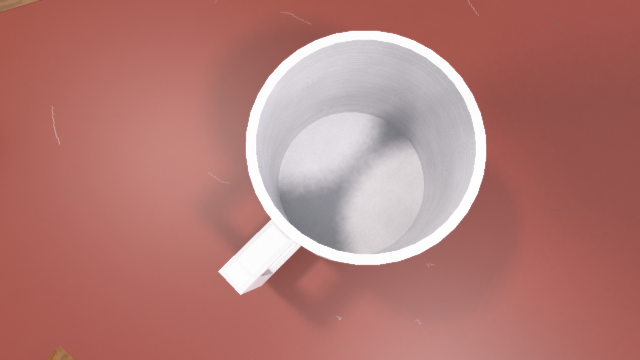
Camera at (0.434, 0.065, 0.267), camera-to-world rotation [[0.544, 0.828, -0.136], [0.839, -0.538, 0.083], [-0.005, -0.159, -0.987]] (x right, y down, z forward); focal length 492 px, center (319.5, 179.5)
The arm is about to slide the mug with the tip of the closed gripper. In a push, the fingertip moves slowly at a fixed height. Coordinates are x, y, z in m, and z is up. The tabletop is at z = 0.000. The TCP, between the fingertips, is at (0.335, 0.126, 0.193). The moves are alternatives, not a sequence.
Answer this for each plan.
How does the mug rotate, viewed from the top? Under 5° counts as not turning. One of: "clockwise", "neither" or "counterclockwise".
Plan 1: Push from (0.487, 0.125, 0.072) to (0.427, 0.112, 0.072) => counterclockwise
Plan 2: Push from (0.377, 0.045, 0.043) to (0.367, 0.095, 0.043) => clockwise
